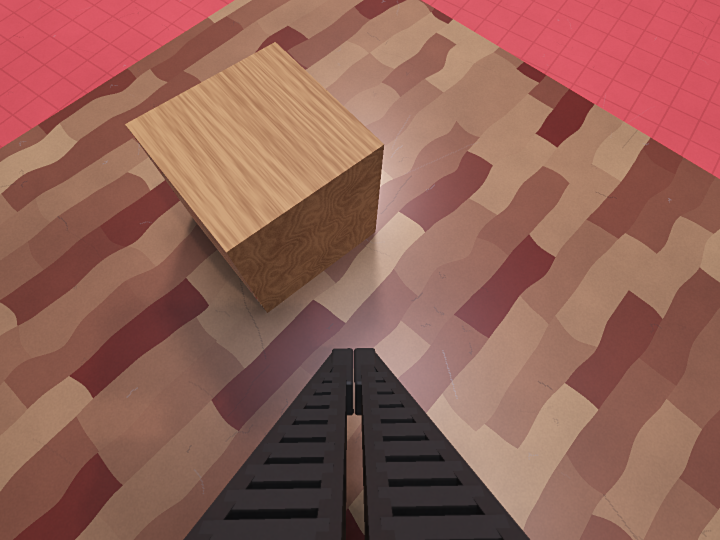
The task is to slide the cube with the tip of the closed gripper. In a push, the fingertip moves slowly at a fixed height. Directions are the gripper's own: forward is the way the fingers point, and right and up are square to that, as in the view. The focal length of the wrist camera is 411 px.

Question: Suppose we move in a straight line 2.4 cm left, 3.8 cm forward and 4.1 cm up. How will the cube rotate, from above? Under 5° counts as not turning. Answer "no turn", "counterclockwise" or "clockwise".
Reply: no turn
